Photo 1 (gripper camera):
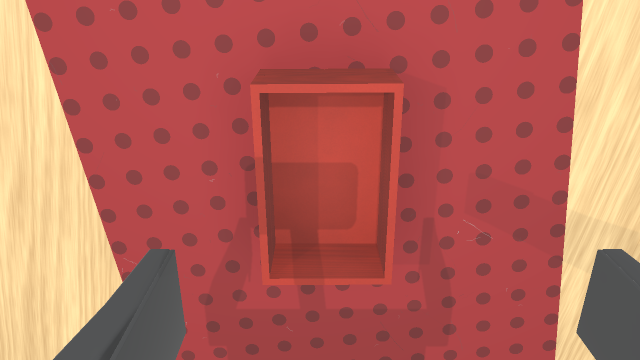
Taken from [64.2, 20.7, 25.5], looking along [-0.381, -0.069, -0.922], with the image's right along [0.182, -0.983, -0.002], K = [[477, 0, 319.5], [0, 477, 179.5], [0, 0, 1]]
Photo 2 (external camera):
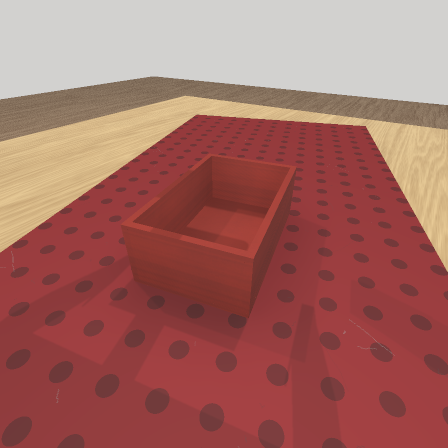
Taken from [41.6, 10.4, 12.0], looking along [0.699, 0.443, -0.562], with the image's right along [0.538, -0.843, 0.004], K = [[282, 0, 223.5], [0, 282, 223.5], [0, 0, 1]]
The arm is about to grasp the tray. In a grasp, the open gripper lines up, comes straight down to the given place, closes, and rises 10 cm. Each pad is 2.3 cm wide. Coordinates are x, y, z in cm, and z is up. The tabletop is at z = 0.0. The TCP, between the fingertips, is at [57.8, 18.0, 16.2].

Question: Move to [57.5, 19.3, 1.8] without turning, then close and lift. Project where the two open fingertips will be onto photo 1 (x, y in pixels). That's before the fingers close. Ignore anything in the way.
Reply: [231, 124] and [416, 124]

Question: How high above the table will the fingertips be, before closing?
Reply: 1.8 cm

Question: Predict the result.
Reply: It's held firmly, and lifts cleanly.

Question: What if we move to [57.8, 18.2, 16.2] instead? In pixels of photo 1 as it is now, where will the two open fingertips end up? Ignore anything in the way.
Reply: [175, 291] and [580, 291]

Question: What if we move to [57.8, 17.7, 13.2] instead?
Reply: [218, 232] and [542, 232]

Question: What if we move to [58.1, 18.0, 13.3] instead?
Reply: [209, 220] and [538, 220]
